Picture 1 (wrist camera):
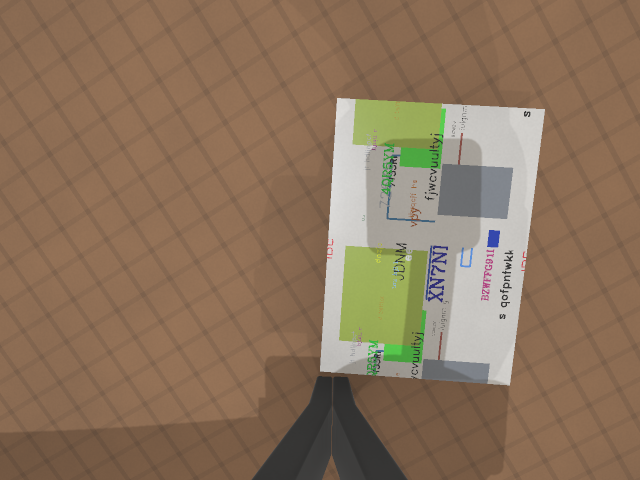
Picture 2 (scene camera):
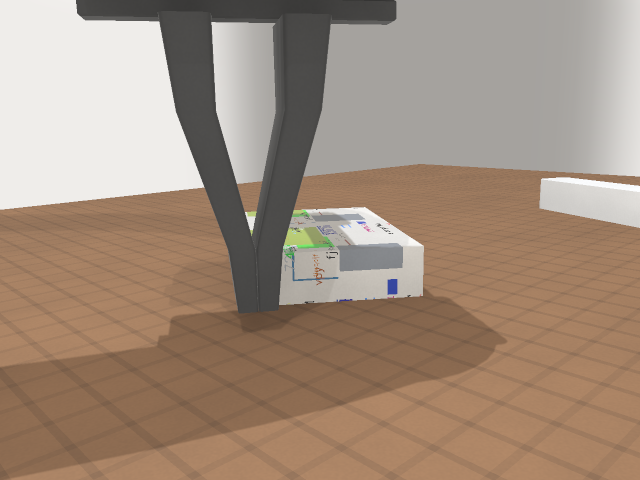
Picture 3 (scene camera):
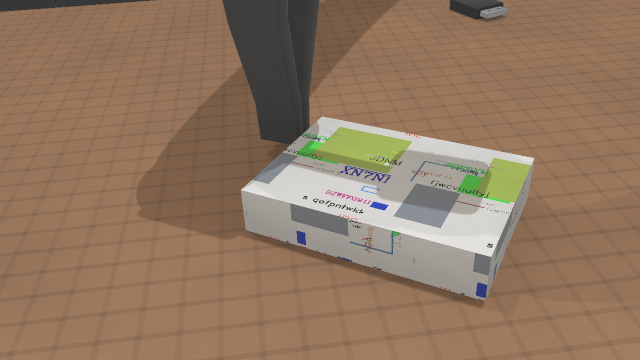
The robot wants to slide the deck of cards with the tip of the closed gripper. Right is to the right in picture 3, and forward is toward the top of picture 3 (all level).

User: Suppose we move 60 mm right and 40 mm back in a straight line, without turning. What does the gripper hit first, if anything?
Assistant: The deck of cards
